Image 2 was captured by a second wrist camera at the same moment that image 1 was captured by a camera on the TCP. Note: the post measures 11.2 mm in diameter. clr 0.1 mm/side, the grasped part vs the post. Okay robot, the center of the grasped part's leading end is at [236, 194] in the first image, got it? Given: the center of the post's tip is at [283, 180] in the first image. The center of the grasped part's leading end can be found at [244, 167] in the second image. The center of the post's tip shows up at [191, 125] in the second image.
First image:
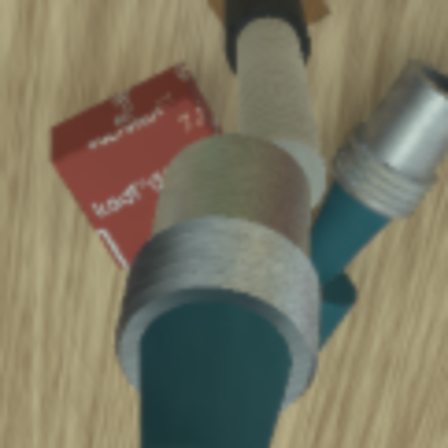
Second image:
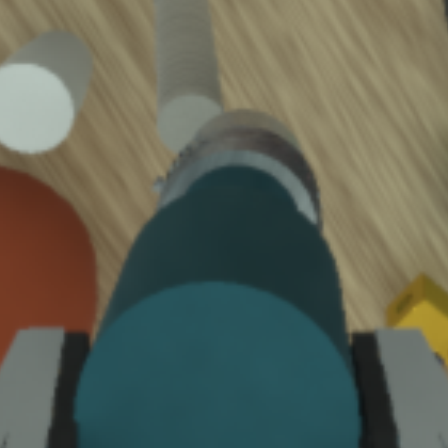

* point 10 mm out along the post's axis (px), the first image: [286, 207]
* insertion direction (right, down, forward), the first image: [0.06, -0.35, 0.94]
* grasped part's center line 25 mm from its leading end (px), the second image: [239, 217]
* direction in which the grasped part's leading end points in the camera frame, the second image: [0.07, -0.05, 1.00]
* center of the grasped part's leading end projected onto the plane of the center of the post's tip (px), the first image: [235, 152]
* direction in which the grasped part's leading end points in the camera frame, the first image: [0.13, -0.59, 0.80]
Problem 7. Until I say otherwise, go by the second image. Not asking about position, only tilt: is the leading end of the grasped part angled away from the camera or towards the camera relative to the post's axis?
away
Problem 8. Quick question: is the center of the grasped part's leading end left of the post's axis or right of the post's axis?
right
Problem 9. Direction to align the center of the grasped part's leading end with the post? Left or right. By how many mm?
7 mm left
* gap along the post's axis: 16 mm
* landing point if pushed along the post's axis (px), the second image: [236, 118]
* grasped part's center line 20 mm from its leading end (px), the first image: [221, 303]
